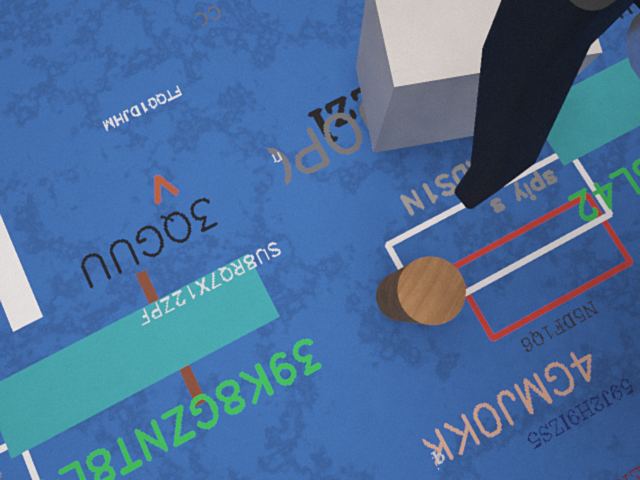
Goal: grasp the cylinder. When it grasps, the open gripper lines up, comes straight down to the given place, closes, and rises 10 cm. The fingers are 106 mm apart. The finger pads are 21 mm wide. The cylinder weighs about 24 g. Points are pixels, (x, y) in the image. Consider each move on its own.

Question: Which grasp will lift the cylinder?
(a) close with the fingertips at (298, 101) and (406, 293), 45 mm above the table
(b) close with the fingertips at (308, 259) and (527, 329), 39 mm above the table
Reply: (b)

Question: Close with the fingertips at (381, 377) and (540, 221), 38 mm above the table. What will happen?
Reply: It slips out as the fingers close.

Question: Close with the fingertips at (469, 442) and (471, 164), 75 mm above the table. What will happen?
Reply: The fingers miss it, and close on air.

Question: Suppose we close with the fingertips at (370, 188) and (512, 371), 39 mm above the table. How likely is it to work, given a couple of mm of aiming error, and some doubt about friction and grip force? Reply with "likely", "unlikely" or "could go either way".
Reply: could go either way

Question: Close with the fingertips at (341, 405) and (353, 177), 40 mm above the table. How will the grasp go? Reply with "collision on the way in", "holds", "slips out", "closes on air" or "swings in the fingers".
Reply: closes on air

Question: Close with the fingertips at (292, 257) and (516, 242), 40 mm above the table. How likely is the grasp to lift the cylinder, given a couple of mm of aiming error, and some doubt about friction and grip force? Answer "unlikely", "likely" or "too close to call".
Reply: unlikely
